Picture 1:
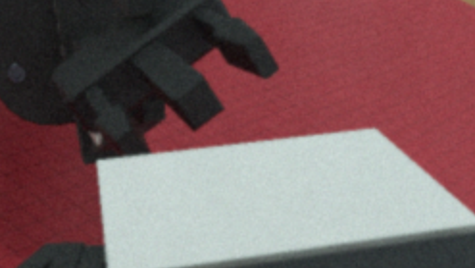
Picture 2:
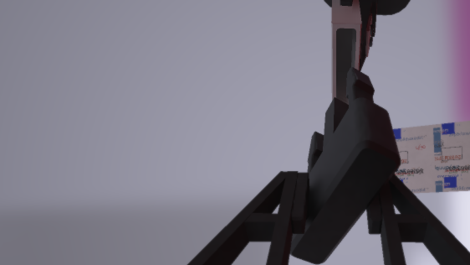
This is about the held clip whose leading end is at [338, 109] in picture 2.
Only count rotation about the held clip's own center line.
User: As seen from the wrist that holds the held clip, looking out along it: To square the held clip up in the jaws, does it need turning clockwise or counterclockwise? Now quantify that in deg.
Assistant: counterclockwise, 28°

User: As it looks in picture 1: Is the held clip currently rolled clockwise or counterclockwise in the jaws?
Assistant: counterclockwise
